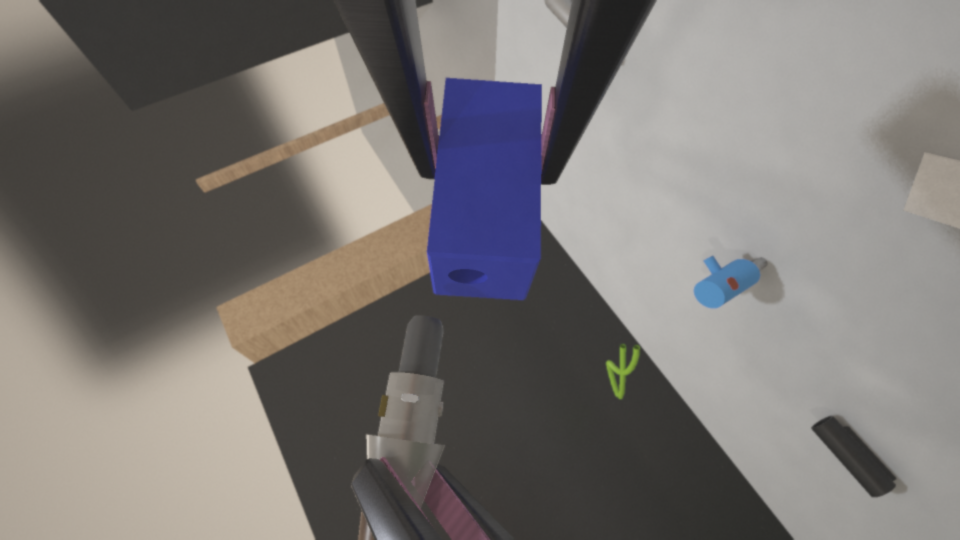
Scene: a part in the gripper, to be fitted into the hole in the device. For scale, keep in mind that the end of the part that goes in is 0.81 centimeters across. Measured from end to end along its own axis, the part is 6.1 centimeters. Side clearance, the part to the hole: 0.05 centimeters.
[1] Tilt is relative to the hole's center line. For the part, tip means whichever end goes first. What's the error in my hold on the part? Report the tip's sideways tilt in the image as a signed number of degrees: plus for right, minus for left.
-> 4°
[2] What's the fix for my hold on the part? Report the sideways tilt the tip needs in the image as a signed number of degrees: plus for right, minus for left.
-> -4°
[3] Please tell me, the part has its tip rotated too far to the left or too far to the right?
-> Too far to the right.
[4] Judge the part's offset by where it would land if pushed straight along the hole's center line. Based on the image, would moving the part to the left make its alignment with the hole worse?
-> Yes
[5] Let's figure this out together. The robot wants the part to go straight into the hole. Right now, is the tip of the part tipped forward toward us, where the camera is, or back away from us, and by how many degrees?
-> Forward toward us, 3 degrees.
